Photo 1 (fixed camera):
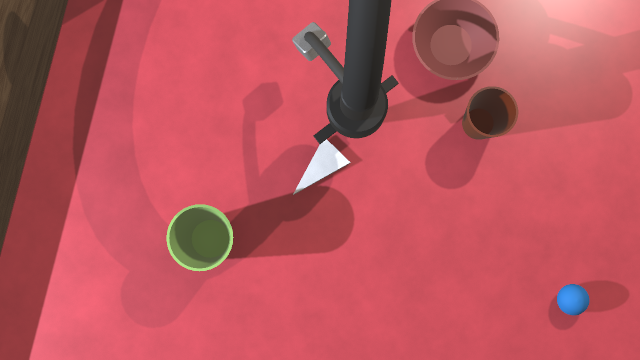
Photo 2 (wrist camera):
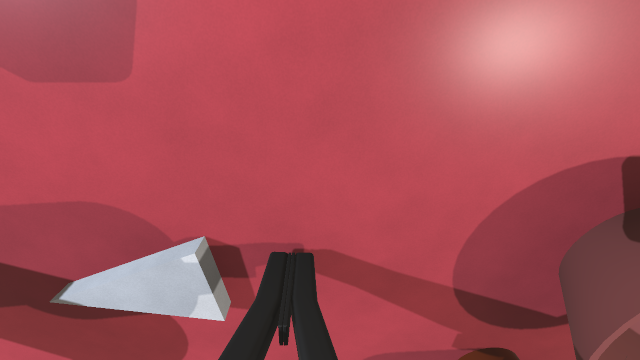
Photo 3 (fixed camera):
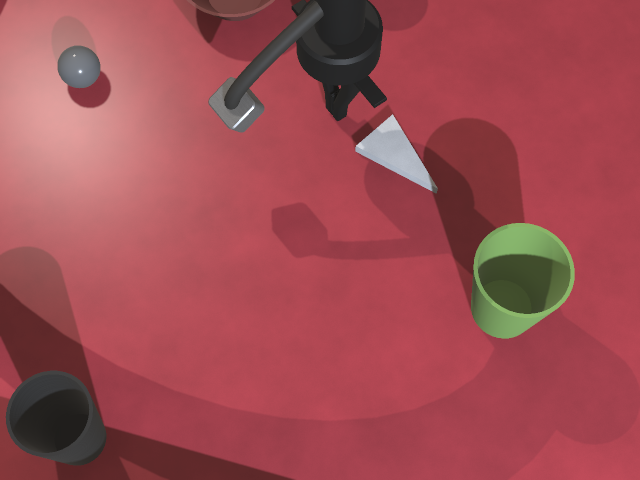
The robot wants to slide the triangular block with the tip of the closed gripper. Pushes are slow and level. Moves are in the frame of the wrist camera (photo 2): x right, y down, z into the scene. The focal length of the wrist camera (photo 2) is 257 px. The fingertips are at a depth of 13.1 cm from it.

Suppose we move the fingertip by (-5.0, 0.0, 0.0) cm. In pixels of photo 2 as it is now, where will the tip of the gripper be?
(193, 261)

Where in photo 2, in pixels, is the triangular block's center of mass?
(162, 284)

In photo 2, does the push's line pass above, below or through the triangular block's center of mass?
Above it

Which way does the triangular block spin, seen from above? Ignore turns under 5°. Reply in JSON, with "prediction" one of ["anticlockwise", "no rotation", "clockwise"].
{"prediction": "anticlockwise"}
